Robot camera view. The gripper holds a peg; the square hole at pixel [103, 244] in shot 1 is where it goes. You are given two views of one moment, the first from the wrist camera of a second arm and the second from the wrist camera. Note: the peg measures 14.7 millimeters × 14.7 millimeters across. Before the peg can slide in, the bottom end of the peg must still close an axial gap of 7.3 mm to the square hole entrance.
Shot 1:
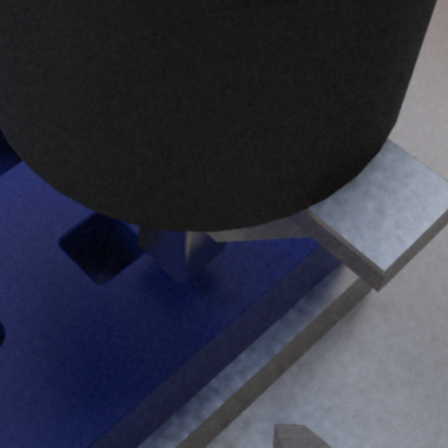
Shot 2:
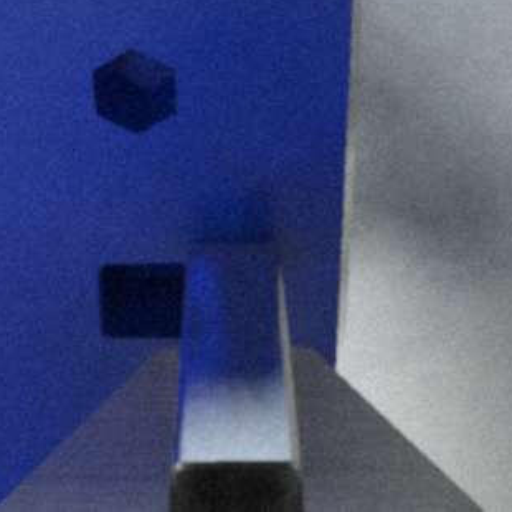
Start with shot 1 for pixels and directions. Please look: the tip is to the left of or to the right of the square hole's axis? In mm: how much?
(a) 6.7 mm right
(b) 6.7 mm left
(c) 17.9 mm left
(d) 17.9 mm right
d

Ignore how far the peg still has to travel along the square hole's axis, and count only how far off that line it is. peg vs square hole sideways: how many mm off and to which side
17.9 mm, right

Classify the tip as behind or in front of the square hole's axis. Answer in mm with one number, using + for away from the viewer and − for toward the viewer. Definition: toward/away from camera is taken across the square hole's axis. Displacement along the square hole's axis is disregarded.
-3.1

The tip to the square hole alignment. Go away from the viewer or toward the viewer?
away

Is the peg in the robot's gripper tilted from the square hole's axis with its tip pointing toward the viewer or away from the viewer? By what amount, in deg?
2° away
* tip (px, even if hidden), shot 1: (181, 246)
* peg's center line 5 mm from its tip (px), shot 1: (182, 234)
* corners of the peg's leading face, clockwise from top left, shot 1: (138, 244), (181, 209), (224, 248), (181, 284)
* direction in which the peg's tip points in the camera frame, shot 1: [0.01, 0.63, 0.78]
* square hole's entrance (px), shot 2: (146, 303)
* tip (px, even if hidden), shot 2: (233, 280)
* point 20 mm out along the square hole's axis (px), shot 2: (133, 386)
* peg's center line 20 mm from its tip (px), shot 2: (235, 370)
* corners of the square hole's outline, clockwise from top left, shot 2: (98, 265), (190, 265), (192, 340), (104, 340)
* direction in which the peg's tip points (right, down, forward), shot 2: [-0.01, -0.38, 0.92]
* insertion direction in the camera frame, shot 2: [0.00, -0.35, 0.93]
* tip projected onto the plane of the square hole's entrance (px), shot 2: (233, 254)
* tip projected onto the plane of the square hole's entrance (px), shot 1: (179, 262)
